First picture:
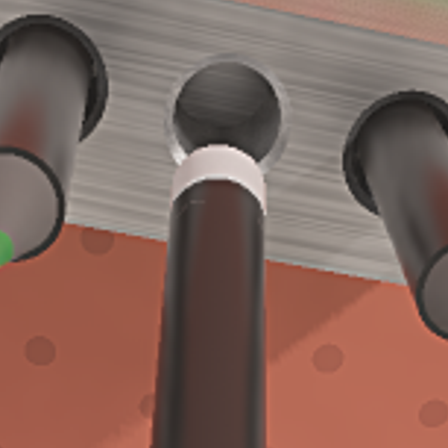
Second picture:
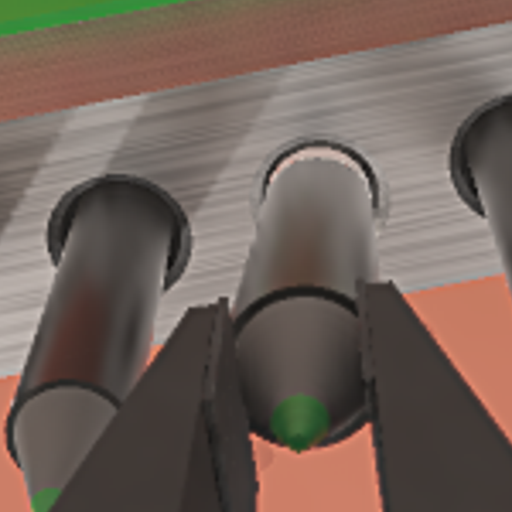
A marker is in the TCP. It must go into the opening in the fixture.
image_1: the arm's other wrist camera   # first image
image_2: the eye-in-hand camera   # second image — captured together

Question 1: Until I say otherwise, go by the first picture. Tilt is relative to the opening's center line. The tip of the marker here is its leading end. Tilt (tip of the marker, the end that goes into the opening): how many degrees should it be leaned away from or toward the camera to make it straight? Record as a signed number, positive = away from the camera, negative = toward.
11°
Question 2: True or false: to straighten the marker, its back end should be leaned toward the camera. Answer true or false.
true
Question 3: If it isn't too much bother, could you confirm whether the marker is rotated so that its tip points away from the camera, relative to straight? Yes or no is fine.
No
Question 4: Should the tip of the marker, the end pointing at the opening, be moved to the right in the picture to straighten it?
No
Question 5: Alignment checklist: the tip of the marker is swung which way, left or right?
right
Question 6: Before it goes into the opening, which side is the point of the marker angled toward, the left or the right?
It's angled toward the right.
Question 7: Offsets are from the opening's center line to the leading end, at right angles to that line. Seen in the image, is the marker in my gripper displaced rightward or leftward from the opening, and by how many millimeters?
Leftward, 3 mm
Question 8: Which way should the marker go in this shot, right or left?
It should go right.
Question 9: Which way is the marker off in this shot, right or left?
It's off to the left.
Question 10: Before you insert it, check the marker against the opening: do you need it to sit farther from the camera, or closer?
Closer
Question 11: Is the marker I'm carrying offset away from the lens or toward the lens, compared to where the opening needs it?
It's offset away from the lens.
